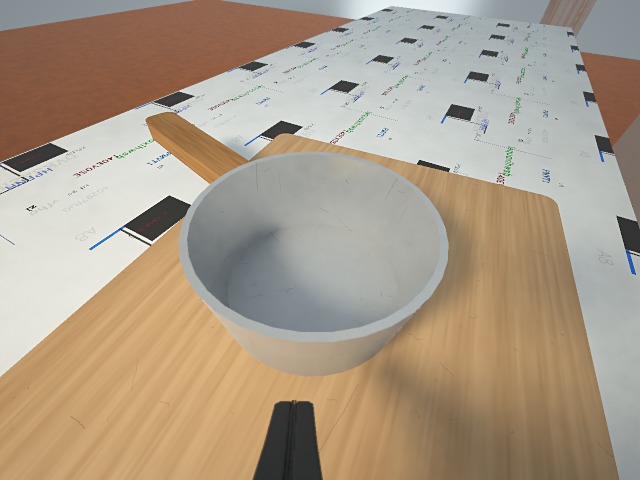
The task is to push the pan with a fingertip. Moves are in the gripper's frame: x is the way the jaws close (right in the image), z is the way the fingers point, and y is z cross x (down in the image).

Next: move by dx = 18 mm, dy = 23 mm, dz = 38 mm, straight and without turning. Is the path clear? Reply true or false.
true

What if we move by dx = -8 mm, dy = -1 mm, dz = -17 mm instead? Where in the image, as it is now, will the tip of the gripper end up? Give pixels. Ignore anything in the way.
(256, 456)

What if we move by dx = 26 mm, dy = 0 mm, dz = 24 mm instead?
(365, 359)

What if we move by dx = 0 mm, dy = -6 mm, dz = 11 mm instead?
(296, 367)

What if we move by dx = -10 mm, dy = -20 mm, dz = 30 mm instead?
(272, 305)

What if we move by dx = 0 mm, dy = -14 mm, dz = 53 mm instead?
(300, 297)

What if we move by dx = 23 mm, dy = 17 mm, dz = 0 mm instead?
(366, 453)

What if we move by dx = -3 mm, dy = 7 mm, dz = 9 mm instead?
(287, 405)

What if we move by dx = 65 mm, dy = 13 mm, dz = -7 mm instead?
(515, 462)
